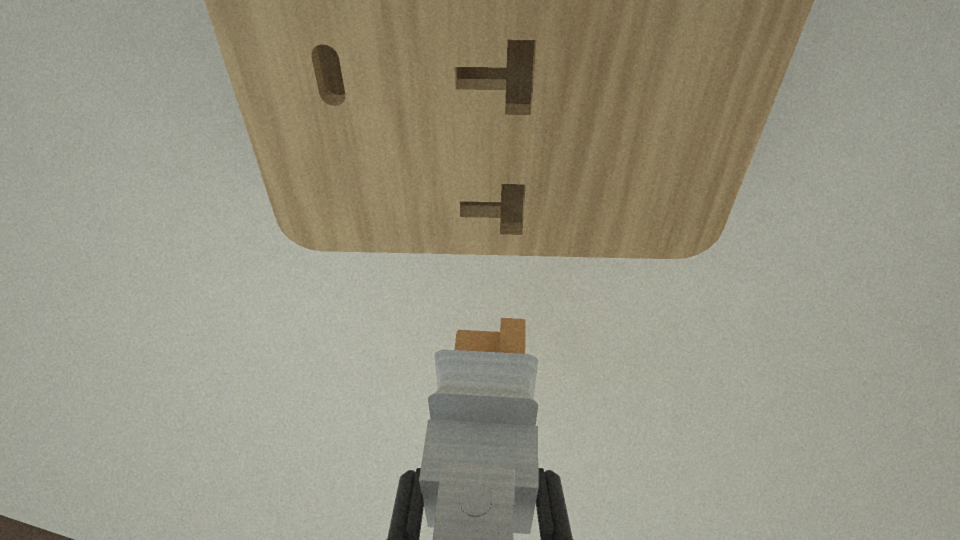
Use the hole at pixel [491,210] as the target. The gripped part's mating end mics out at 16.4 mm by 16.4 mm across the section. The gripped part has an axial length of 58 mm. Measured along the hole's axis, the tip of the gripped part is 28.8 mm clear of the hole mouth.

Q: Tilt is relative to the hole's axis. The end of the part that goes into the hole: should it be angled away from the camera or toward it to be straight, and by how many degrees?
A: Away from the camera, 2°
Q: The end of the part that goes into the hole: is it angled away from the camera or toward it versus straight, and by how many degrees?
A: Toward the camera, 2°
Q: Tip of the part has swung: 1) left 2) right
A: 2
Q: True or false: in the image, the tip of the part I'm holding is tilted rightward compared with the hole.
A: True
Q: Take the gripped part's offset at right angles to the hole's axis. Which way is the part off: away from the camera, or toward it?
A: away
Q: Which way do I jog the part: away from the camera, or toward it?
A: toward
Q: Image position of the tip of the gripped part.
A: (490, 337)
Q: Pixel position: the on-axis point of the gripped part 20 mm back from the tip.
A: (485, 409)
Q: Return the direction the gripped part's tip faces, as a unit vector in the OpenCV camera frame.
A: [0.07, -0.72, 0.69]
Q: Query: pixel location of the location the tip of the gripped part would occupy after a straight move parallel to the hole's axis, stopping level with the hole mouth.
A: (492, 256)
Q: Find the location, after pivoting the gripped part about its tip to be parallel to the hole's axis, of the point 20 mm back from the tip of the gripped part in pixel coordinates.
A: (488, 408)
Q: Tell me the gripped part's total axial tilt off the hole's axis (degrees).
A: 3
